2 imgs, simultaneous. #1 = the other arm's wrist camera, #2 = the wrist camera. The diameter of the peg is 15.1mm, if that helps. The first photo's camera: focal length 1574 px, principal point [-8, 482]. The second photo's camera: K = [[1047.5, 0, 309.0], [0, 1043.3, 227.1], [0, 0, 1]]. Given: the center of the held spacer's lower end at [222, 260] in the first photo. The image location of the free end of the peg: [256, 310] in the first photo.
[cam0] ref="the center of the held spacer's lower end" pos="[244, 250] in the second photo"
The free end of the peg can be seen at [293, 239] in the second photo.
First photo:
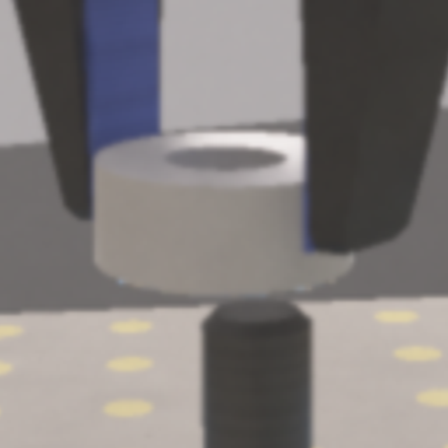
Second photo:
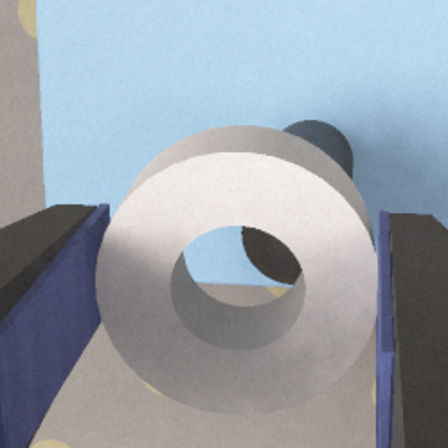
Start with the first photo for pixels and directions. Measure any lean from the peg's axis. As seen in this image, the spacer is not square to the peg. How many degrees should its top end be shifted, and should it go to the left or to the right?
3 degrees, to the left
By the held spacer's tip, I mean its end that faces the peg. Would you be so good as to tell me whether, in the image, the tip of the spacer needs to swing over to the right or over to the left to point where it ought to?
It needs to swing 3° over to the right.
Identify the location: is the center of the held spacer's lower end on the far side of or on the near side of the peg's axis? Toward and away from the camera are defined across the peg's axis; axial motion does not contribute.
far side
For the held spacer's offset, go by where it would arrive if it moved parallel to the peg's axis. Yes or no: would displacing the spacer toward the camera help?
Yes
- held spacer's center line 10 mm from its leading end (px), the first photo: [224, 187]
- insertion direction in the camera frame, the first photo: [0.06, 0.93, 0.35]
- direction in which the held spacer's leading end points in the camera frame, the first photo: [0.03, 0.92, 0.39]
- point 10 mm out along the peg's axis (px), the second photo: [287, 264]
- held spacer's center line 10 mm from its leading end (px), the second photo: [240, 277]
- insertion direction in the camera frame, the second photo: [0.06, -0.32, 0.95]
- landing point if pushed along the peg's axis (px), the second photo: [249, 235]
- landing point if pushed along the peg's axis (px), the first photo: [222, 303]
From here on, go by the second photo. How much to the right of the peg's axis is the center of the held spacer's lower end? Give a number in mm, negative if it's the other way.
-6.0
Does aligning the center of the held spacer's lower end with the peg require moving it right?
yes
